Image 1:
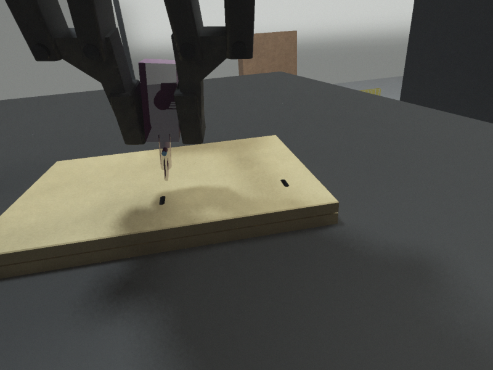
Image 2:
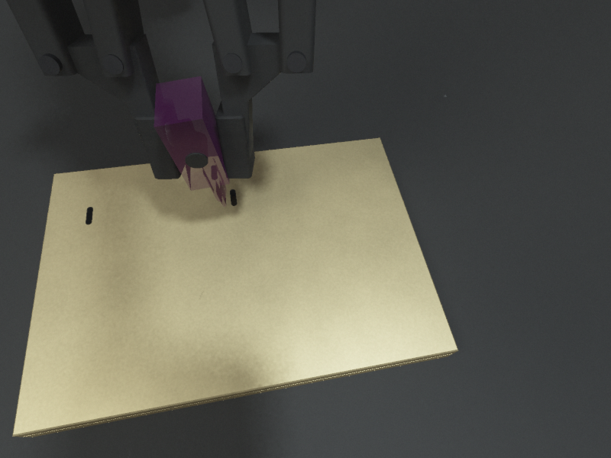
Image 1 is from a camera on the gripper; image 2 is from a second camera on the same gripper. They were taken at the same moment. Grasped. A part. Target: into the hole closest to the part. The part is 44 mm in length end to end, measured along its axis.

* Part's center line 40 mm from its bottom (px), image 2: [184, 113]
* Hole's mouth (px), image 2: [233, 197]
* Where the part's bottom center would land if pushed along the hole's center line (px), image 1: [170, 193]
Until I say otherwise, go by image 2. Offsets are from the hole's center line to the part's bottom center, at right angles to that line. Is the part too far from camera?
No
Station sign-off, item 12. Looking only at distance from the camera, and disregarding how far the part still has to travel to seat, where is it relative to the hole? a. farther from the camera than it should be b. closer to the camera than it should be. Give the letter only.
b
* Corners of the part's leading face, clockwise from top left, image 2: [221, 191], [225, 191], [226, 206], [222, 207]
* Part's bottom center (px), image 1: [166, 177]
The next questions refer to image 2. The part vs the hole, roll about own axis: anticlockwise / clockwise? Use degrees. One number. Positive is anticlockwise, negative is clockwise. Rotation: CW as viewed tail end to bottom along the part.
-1.5
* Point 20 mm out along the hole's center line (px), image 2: [226, 163]
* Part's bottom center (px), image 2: [224, 199]
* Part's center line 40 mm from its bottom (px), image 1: [160, 74]
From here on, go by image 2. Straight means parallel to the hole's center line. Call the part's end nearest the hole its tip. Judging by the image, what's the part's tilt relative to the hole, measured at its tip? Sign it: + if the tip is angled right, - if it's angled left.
6.7°
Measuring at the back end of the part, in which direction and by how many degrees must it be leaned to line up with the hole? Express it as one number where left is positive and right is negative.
-6.7°
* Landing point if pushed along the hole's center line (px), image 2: [226, 210]
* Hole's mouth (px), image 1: [162, 200]
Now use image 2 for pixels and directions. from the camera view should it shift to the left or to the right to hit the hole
to the right
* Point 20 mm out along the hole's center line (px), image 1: [152, 153]
